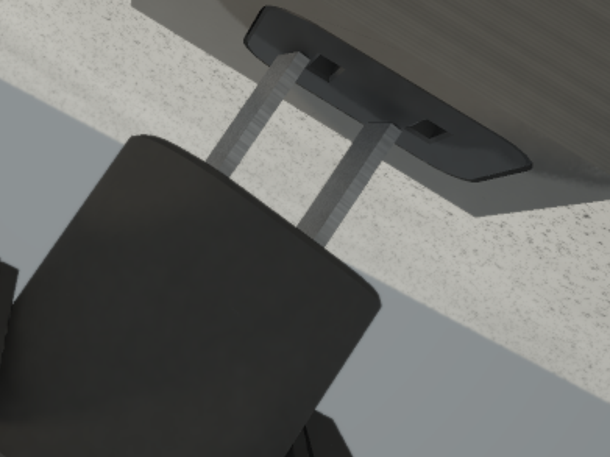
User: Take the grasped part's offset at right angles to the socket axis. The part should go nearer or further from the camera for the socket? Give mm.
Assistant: Nearer, 1.7 mm.
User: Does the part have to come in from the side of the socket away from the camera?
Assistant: Yes
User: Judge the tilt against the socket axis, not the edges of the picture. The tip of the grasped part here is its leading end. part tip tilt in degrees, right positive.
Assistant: 3
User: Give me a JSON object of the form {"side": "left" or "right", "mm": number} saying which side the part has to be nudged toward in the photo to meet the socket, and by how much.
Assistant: {"side": "right", "mm": 3.7}
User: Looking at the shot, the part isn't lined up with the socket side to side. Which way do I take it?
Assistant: Right
